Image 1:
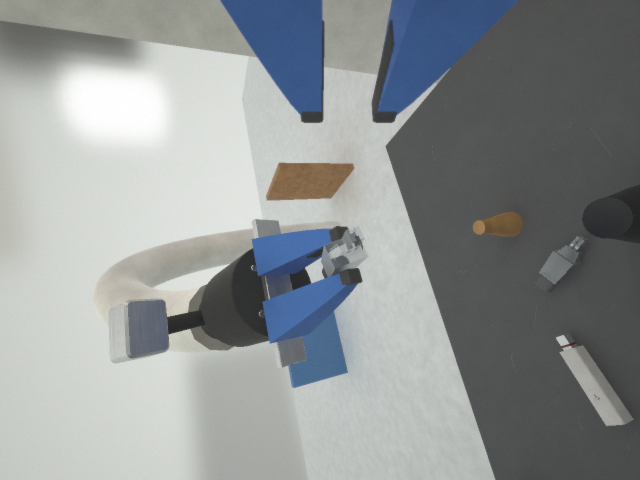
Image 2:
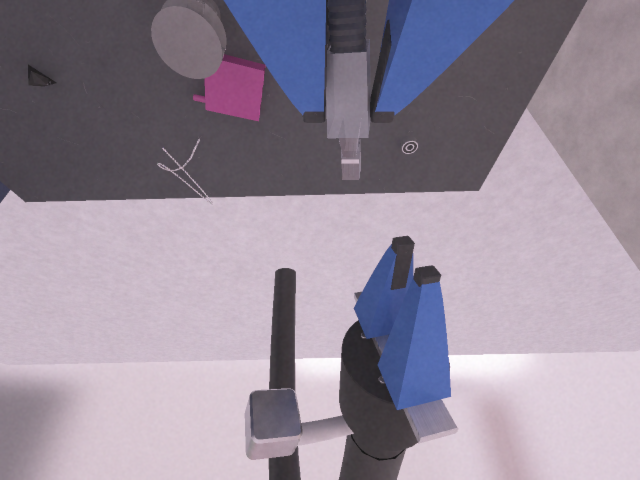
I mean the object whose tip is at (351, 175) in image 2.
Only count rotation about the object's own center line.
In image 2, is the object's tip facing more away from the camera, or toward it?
away

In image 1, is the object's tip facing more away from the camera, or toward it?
toward

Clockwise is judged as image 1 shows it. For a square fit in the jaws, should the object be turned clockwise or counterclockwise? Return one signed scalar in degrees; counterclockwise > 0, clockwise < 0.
-10
